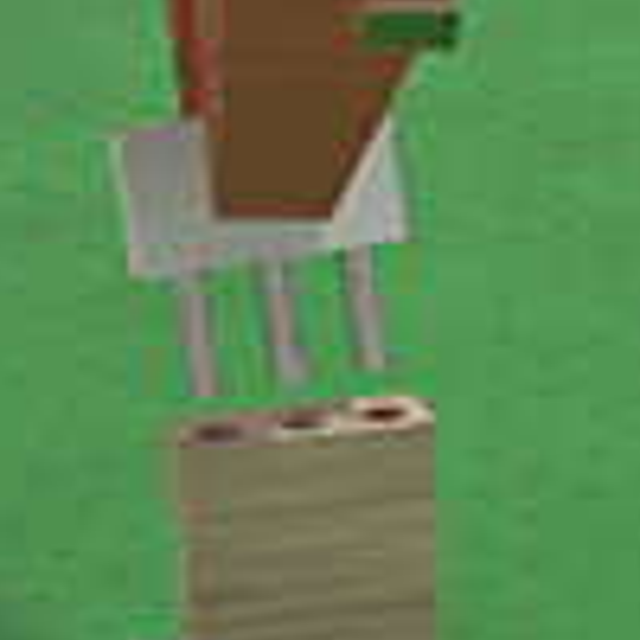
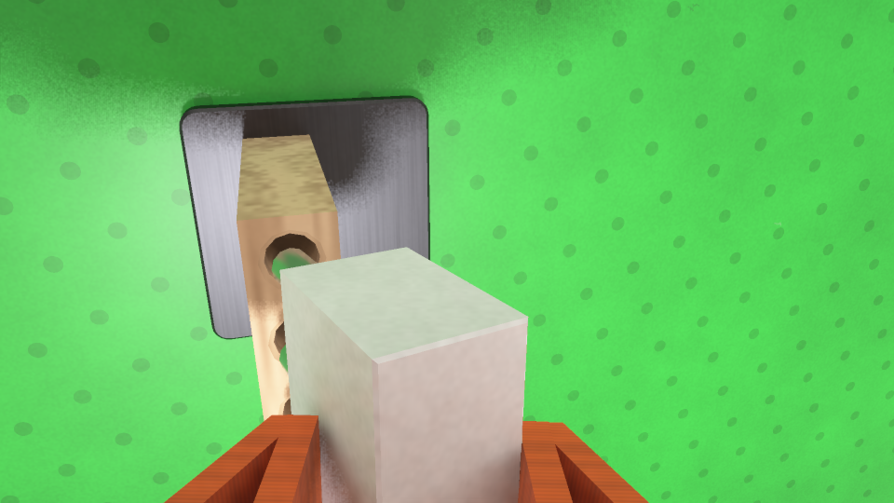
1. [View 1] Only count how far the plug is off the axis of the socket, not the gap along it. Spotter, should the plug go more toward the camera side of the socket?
No
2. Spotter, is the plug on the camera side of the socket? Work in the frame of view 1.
Yes
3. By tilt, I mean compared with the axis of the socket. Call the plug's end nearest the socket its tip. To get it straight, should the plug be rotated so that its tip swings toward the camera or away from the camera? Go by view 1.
Away from the camera
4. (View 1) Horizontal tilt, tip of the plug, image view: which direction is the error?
Right
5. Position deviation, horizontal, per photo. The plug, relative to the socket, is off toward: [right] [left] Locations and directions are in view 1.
Left
